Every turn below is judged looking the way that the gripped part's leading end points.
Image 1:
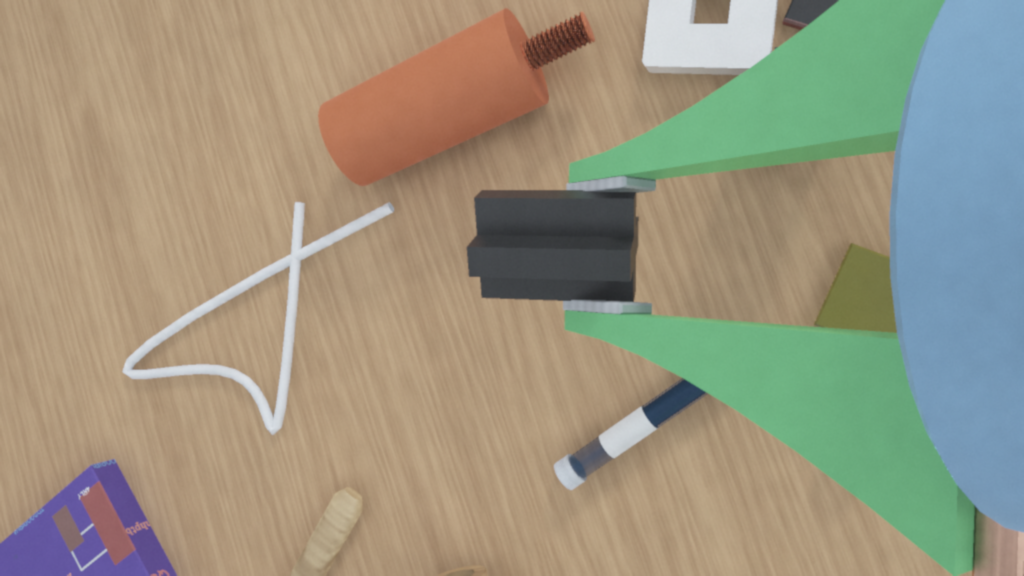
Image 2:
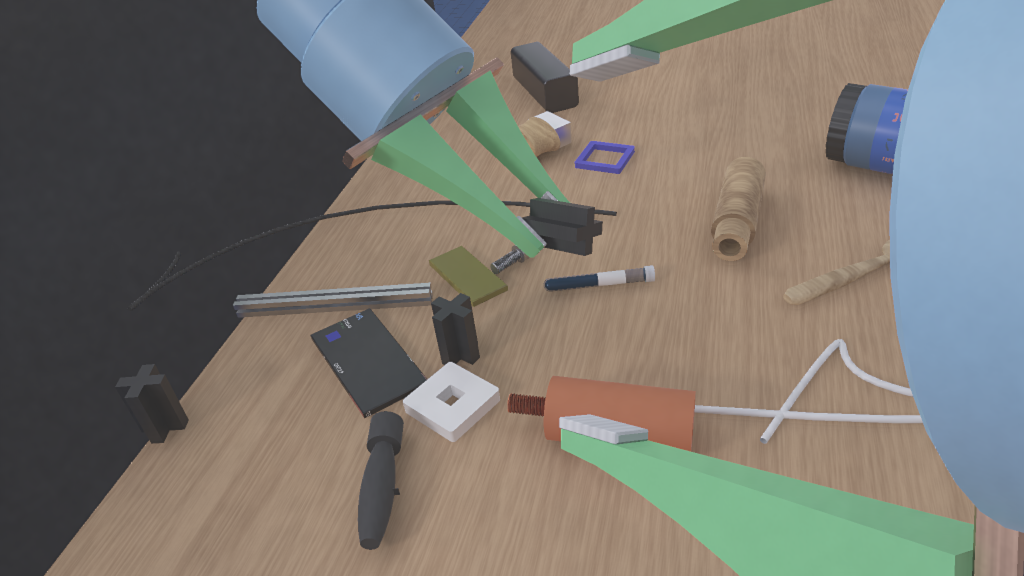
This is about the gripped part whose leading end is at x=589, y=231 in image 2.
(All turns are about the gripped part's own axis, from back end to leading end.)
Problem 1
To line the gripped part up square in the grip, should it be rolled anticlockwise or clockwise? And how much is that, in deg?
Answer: Clockwise, 21°
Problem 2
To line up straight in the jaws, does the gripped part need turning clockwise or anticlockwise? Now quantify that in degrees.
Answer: Clockwise, 21°
